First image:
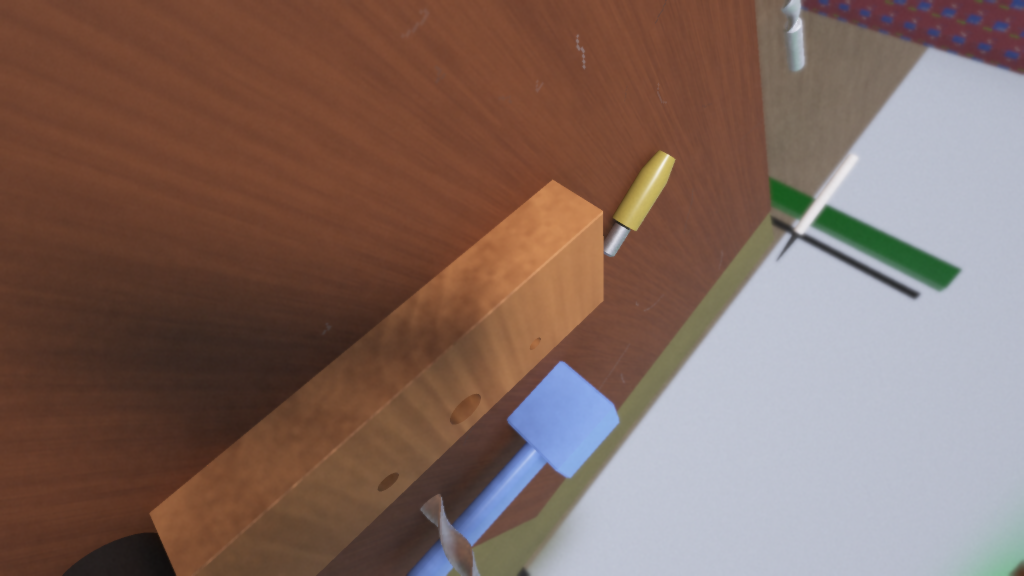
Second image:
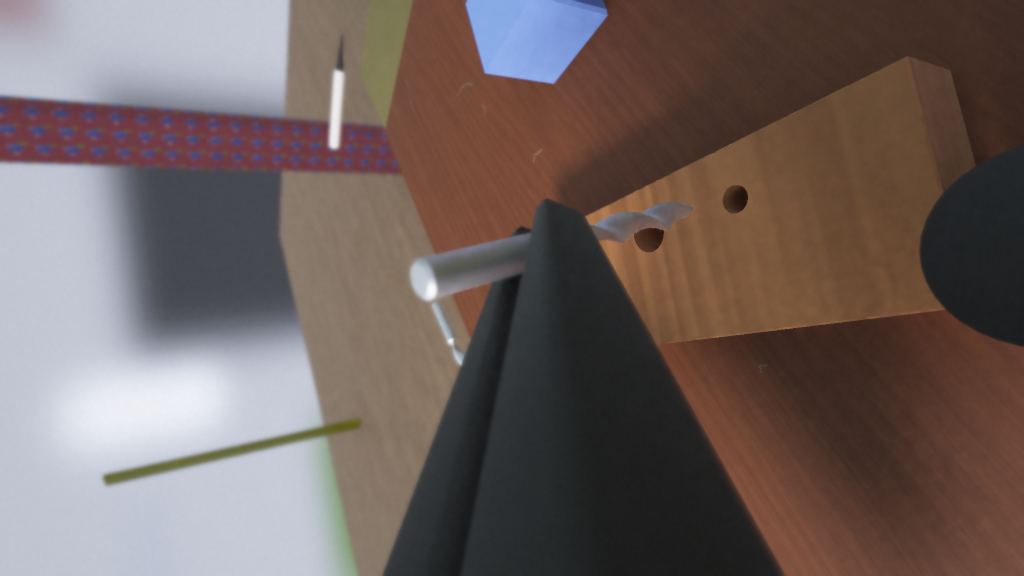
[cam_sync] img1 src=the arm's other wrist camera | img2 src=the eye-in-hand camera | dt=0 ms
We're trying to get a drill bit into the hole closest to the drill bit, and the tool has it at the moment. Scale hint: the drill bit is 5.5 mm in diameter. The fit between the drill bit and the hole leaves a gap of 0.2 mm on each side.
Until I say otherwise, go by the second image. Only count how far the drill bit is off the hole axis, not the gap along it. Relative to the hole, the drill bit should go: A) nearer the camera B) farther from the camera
A
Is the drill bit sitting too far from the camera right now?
Yes
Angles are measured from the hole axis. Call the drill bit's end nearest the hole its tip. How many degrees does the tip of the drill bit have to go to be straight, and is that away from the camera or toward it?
9°, toward the camera
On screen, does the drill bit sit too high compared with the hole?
No
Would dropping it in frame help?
No
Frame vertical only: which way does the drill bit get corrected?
Toward the top
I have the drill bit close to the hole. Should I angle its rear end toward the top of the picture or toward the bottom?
Top
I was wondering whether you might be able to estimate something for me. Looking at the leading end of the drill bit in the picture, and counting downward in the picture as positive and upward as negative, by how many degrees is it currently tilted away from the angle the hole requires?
-7°
